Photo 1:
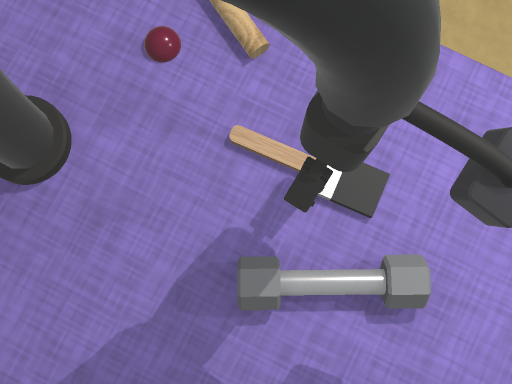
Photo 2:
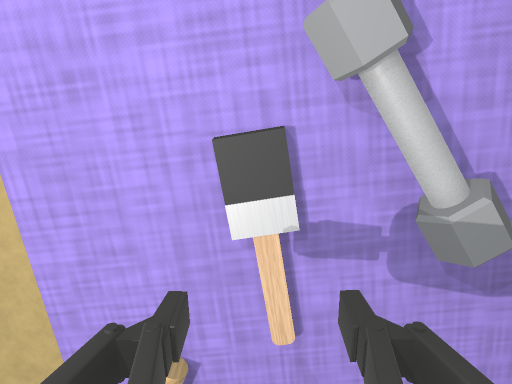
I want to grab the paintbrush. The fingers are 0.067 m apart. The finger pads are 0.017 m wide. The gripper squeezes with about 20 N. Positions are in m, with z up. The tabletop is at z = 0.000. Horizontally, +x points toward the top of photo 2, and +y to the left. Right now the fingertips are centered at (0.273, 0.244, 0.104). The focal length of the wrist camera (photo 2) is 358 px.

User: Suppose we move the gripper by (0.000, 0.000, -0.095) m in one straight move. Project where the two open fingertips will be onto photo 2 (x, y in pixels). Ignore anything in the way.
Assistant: (215, 225) and (310, 224)

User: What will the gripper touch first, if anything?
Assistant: Nothing
